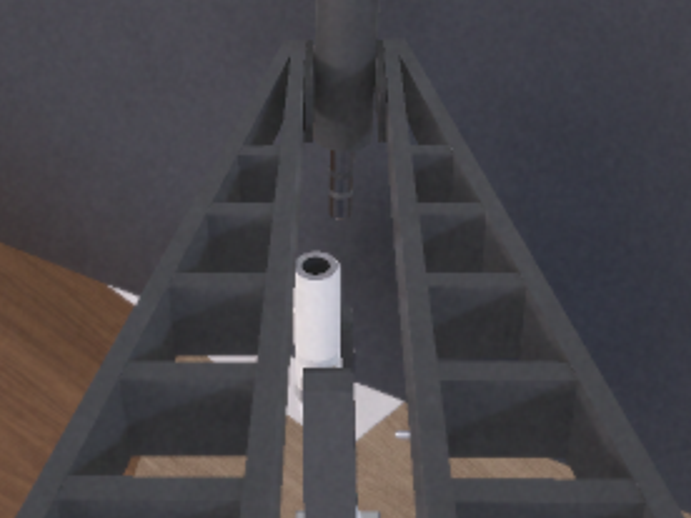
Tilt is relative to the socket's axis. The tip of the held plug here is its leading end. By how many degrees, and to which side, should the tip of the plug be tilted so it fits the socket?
2° to the right

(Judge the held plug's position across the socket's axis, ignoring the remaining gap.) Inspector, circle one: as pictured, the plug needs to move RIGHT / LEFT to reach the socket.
Left

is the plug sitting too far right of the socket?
yes

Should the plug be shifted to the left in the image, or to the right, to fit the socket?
It should be shifted to the left.

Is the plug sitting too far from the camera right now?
Yes

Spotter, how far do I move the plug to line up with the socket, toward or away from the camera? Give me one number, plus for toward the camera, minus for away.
+9.7 mm

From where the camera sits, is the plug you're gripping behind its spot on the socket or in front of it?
Behind
